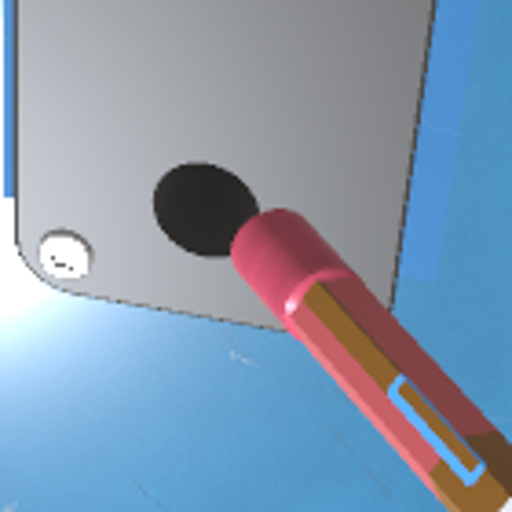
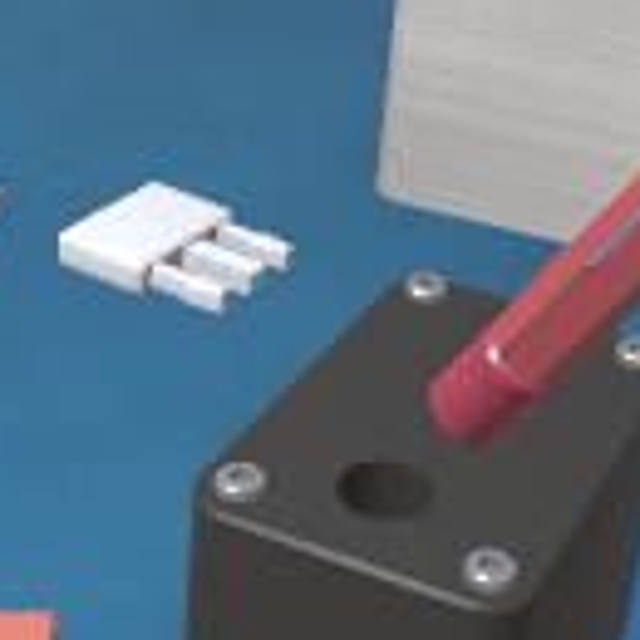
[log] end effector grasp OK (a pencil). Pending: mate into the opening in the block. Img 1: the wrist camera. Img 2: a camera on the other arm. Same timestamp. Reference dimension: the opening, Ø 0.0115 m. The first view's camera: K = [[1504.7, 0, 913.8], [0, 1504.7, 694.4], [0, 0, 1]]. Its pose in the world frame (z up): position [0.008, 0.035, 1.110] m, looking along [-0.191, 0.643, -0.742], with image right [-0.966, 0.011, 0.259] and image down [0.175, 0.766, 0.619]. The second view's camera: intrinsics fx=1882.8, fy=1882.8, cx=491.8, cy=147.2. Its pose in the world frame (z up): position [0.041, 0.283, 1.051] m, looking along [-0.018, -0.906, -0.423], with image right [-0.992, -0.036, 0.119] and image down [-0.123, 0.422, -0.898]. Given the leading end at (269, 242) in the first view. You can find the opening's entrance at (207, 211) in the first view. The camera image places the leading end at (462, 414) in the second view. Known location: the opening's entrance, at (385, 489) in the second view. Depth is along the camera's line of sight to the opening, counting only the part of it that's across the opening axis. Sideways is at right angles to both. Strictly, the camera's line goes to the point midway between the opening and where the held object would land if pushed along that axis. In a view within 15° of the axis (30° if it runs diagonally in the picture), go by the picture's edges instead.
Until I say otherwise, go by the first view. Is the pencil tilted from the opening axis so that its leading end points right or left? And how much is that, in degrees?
Left, 31°
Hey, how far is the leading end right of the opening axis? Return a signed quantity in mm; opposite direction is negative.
6.9
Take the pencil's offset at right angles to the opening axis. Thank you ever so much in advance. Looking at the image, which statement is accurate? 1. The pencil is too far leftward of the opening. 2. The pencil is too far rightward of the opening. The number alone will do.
2
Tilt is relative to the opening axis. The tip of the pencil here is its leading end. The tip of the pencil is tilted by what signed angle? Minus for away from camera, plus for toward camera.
+4°
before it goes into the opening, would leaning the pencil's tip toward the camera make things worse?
yes
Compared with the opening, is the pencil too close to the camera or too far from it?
Too close
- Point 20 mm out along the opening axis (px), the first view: (190, 282)
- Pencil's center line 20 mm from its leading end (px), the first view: (360, 345)
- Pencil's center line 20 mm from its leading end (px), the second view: (561, 318)
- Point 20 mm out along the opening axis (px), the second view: (403, 341)
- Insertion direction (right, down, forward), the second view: [-0.12, 0.90, 0.42]
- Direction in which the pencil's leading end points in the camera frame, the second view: [-0.53, 0.59, 0.60]
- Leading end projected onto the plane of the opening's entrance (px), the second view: (451, 497)
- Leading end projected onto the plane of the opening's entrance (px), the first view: (274, 204)
